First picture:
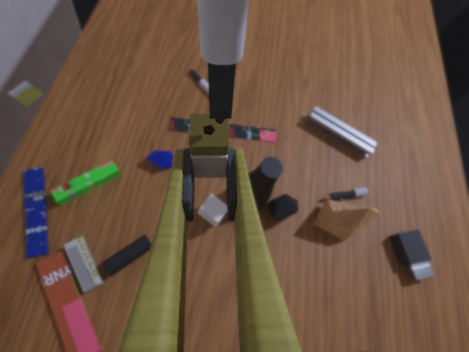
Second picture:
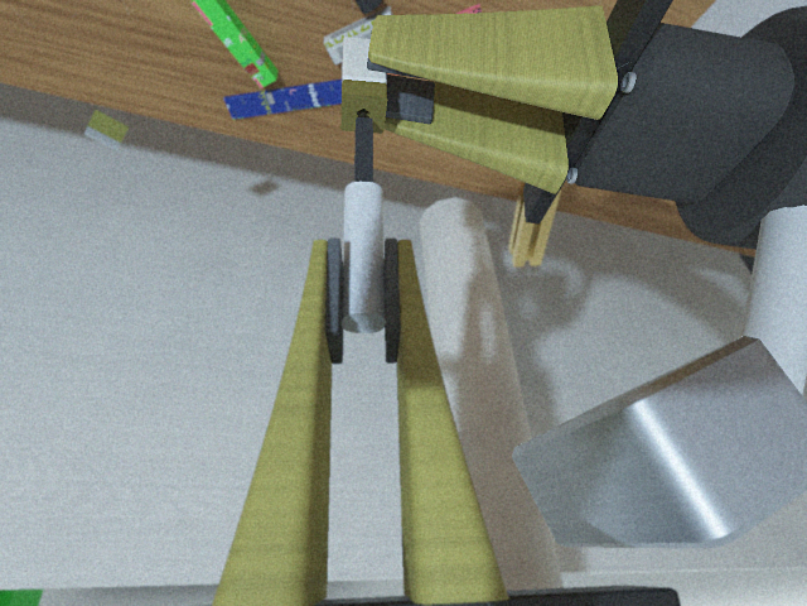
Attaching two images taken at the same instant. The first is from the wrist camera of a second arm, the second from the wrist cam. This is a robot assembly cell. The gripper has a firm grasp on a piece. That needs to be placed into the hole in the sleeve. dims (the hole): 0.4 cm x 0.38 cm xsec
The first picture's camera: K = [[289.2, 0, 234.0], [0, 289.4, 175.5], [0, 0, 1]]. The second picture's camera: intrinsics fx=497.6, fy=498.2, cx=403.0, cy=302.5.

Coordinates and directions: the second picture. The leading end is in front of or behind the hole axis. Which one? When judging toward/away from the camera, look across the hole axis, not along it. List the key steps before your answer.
The second picture: leading end at [363, 114], hole at [363, 114]
The first picture: leading end at [220, 122], hole at [208, 129]
Let g be the gap along the axis, d the offset away from the second picture's camera, and s the offset to the right in the second picture
s ≈ 0.1 mm
In the second picture it looks 0.0 mm out along the axis: 0.65 g + 0.76 d = 0.0
In the first picture it looks 3.5 mm across the axis (right is positive): -1.0 d + 0.04 s = 3.5
Solving: g = 4.1 mm, d = -3.5 mm
=> In front
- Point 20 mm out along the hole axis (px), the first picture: [207, 85]
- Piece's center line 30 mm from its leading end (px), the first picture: [222, 37]
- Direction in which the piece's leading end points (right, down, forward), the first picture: [-0.06, 0.40, 0.91]
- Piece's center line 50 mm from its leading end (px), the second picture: [363, 278]
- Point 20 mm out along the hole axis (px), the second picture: [363, 170]
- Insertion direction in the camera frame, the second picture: [-0.04, -0.88, 0.48]
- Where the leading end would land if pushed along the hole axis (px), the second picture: [363, 103]
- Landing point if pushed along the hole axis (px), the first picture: [220, 129]
